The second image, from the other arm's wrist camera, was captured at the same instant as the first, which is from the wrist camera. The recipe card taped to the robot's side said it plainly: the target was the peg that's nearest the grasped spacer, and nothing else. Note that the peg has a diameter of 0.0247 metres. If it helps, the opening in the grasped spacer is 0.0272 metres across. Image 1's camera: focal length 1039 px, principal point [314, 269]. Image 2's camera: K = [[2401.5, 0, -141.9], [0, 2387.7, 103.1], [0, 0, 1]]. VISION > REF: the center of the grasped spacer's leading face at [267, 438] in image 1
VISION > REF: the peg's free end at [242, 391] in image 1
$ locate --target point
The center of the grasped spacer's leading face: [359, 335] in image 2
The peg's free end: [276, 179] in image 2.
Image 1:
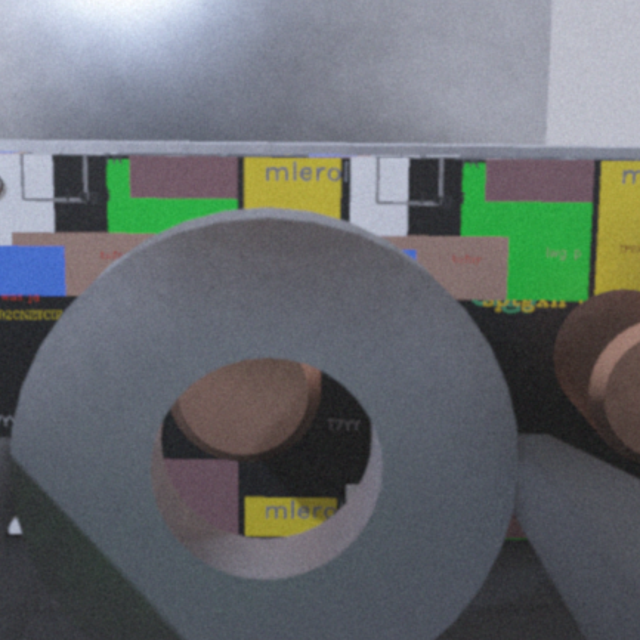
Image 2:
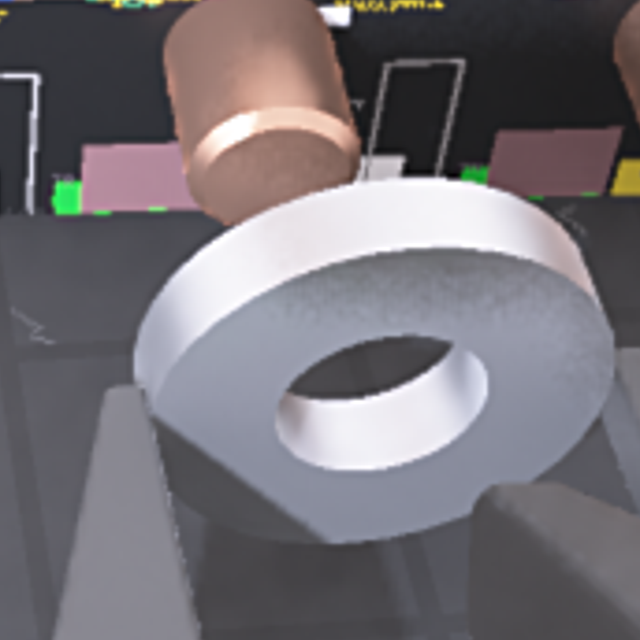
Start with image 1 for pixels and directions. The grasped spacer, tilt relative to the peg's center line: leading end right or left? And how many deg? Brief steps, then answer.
Leading end at [267, 438]
10 mm back along its center line: [267, 465]
If it were straight, that would be at [262, 465]
The difference has a component of 4.3 px right
At about 8.42 px/mm, that's 4.3 / 8.42 = 0.5 mm
Its back end leans asin(0.5 / 10) = 3° that way, so its leading end points left
=> 3° left

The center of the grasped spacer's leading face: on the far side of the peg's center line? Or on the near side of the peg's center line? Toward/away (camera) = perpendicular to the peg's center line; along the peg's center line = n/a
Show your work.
Image 1: leading end at [267, 438], peg at [242, 391]
Image 2: leading end at [359, 335], peg at [276, 179]
Let g be the gap along the axis, d the offset away from image 1's camera, and s the offset to the right in image 1
s ≈ 4.8 mm
In image 1 it looks 5.0 mm out along the axis: 0.28 g + 0.96 d - 0.05 s = 5.0
In image 2 it looks 22.2 mm out along the axis: 0.73 g + 0.61 d + 0.31 s = 22.2
Solving: g = 31.5 mm, d = -3.7 mm
=> near side

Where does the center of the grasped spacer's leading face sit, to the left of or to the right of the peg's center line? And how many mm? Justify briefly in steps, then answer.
Leading end at [267, 438], peg at [242, 391]
Gap along the axis ≈ 31.5 mm
Pushed straight on, it lands at [277, 375]
Its miss has a component of 30.3 px right
Scale that way ≈ 6.32 px/mm
Offset = 30.3 / 6.32 = 4.8 mm
=> 4.8 mm right
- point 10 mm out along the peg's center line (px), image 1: [237, 410]
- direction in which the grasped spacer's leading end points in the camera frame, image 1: [-0.04, -0.16, 0.99]
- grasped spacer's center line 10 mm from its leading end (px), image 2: [378, 395]
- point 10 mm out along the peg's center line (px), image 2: [288, 231]
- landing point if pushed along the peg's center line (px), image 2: [317, 164]

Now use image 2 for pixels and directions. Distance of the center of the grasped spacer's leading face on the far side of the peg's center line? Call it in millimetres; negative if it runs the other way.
-1.2
